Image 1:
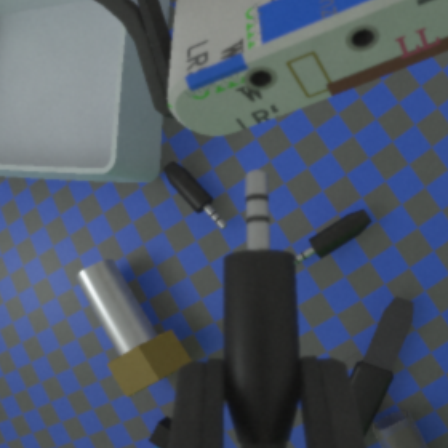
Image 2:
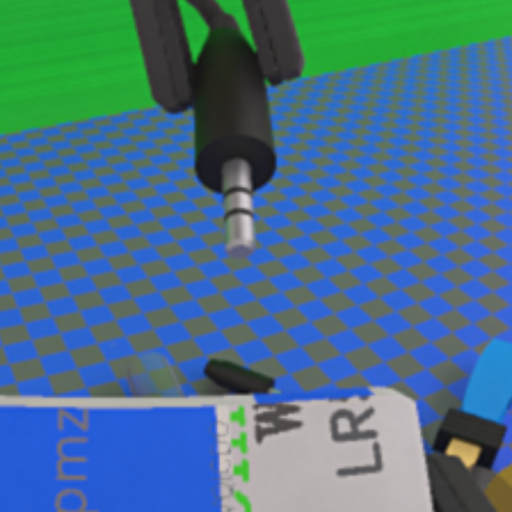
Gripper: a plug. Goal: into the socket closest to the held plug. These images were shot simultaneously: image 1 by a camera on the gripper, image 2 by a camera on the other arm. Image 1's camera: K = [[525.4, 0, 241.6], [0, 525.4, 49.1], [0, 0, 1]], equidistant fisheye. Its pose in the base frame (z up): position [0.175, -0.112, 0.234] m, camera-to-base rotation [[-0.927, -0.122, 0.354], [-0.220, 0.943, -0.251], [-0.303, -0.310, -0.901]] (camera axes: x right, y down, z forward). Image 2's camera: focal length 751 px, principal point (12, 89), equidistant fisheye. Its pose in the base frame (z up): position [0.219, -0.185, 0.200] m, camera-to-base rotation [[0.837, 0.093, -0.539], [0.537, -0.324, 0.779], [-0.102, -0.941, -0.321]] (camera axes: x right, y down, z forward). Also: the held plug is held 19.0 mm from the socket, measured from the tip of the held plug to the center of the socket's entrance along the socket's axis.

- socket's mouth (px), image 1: (260, 78)
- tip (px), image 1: (256, 173)
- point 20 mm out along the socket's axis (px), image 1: (269, 169)
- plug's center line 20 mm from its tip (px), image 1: (260, 298)
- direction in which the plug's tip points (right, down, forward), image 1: [-0.01, -0.79, 0.61]
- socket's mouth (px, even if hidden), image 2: (235, 410)
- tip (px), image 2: (240, 251)
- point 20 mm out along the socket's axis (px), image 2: (218, 239)
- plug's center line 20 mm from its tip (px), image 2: (233, 135)
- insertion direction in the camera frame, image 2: [-0.06, 0.73, -0.68]
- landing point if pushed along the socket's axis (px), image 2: (258, 412)
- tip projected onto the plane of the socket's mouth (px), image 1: (250, 87)

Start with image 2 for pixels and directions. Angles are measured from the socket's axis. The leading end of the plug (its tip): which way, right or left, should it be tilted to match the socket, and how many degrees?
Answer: Right, 4.0°

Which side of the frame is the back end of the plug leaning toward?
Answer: Right

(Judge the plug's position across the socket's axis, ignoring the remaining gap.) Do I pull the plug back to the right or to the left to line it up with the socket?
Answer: left

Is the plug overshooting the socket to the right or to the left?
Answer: right

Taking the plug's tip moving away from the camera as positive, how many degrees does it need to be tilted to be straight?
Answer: 10.5°

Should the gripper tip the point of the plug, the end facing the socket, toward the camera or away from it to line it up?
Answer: Away from it

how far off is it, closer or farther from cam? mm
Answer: farther, 1.7 mm

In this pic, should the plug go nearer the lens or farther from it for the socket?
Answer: Nearer
